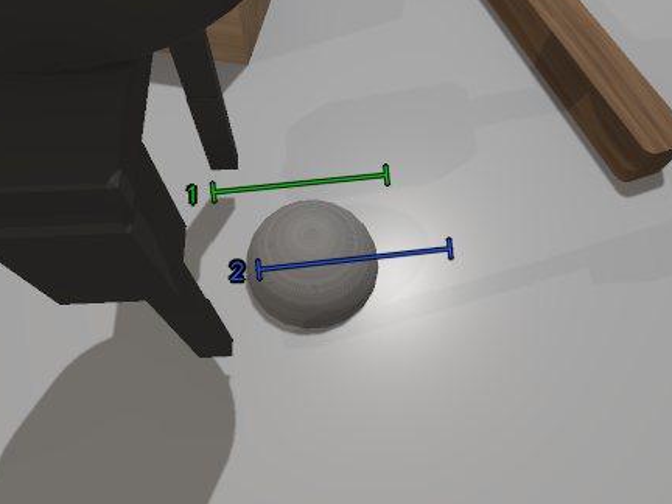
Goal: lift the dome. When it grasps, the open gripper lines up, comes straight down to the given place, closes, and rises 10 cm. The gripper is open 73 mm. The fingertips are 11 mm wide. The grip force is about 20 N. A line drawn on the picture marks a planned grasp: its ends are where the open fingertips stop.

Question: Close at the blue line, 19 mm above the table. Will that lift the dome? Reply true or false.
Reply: false
